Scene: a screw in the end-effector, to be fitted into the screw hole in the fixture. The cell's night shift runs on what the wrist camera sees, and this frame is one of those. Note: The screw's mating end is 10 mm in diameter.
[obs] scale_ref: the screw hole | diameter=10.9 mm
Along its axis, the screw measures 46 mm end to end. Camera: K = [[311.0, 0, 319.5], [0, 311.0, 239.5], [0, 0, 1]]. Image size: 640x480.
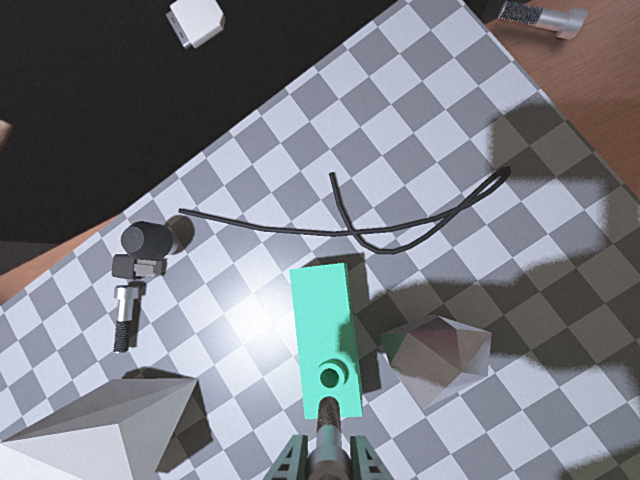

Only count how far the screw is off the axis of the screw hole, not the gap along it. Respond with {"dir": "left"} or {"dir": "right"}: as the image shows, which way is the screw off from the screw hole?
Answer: {"dir": "right"}

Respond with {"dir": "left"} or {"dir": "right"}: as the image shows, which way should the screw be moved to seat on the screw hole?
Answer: {"dir": "left"}

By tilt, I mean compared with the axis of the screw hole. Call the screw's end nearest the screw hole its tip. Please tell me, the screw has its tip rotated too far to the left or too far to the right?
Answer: Too far to the left.

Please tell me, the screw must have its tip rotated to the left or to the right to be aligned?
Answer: To the right.

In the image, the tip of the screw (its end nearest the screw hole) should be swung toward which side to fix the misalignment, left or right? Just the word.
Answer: right

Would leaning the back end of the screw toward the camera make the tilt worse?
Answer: No

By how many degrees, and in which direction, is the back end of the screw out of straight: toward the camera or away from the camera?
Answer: 2.3°, away from the camera

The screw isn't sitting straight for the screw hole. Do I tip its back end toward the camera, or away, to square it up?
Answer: Toward
